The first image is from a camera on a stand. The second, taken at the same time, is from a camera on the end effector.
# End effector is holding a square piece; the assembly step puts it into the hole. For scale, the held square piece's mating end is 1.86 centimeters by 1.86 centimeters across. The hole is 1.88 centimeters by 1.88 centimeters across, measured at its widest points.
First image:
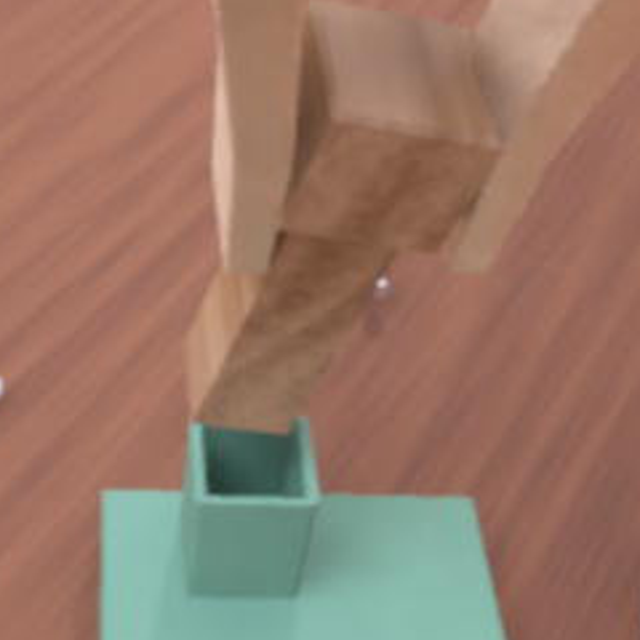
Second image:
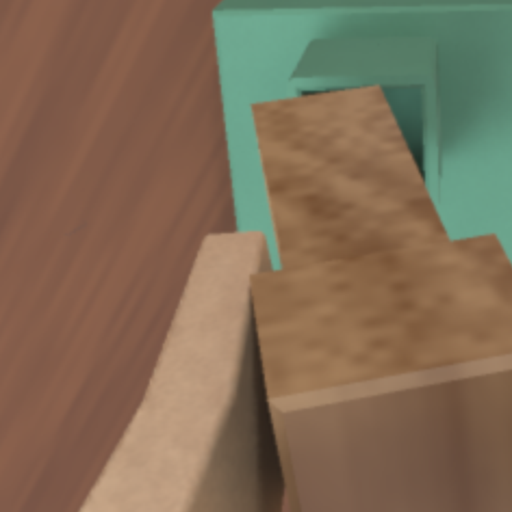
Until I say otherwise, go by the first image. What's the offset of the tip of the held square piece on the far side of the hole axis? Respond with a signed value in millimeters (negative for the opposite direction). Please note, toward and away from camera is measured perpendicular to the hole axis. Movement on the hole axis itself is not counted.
3
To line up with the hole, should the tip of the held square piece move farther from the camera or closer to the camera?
Closer
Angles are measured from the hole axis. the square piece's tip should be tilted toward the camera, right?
yes
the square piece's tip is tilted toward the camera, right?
no
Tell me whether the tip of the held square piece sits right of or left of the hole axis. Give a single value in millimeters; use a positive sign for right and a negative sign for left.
-5
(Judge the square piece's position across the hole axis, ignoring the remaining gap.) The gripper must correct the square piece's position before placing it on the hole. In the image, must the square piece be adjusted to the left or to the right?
To the right
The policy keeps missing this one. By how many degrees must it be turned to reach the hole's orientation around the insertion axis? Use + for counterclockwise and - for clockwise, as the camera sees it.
-3°
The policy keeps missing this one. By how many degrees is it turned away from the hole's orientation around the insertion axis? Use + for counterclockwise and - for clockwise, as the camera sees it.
3°
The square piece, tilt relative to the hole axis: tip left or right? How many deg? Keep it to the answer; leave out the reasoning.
13 deg left
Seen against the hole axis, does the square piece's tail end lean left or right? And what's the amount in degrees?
13 deg right
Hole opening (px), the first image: (253, 457)
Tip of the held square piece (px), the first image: (235, 387)
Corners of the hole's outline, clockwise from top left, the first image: (202, 420), (297, 422), (306, 495), (207, 493)
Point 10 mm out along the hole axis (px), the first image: (259, 421)
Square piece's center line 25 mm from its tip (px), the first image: (280, 303)
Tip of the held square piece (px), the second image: (324, 153)
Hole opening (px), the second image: (364, 148)
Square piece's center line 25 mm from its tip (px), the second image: (348, 229)
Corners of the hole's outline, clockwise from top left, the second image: (301, 91), (421, 89), (425, 202), (310, 205)
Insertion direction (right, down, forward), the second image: [-0.03, -0.43, 0.90]
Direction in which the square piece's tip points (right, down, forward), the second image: [-0.24, -0.53, 0.82]
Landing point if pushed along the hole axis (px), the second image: (333, 125)
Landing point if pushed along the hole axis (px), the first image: (227, 442)
